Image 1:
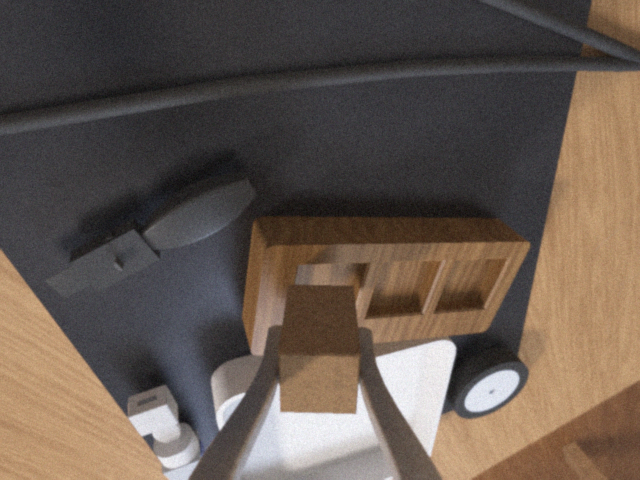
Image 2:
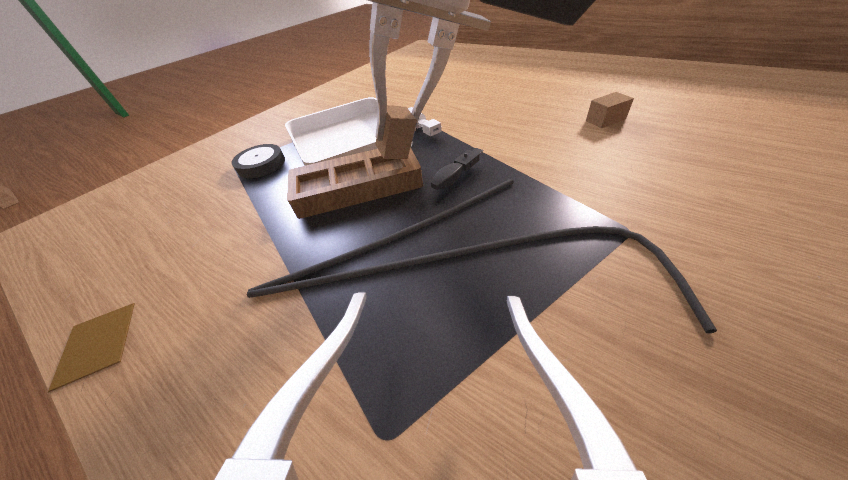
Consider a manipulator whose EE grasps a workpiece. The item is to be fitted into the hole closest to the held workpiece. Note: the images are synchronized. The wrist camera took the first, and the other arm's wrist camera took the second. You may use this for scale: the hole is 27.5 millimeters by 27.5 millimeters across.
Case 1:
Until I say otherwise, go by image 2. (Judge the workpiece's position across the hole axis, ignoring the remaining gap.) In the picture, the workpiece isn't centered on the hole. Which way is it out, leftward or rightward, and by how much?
Rightward, 6 mm
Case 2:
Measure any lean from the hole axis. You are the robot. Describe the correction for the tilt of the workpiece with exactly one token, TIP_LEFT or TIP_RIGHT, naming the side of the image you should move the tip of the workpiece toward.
TIP_RIGHT
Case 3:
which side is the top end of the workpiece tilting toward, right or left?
right
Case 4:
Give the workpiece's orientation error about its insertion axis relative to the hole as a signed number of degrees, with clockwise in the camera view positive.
-9°
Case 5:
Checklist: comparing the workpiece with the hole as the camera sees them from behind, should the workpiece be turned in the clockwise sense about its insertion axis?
Yes
